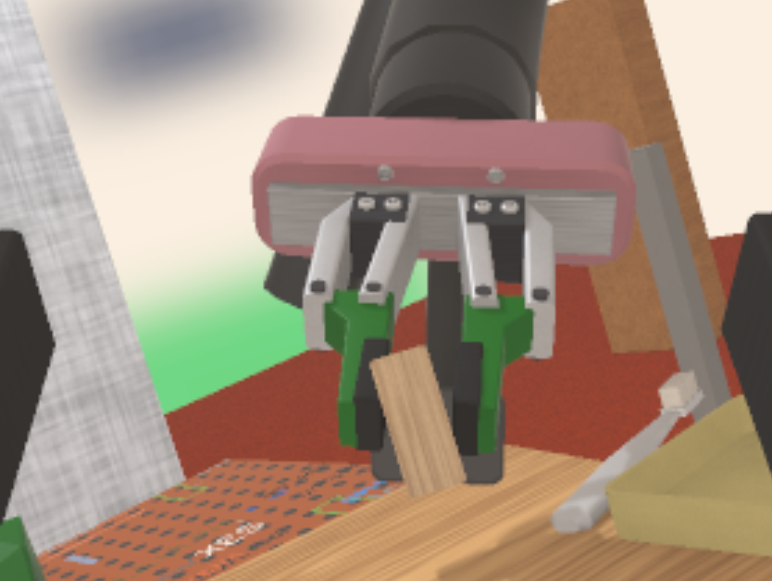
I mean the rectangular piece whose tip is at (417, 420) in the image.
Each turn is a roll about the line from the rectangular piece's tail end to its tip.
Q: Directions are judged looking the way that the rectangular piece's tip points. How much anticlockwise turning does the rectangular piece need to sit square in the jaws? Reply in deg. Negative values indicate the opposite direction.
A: 19.2
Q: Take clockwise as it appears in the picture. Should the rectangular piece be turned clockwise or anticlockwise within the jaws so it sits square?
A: Clockwise
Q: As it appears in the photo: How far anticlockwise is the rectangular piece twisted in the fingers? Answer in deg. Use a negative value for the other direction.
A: 19.2
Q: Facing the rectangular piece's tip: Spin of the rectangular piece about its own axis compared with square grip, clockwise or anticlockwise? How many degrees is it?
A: 19.2° anticlockwise
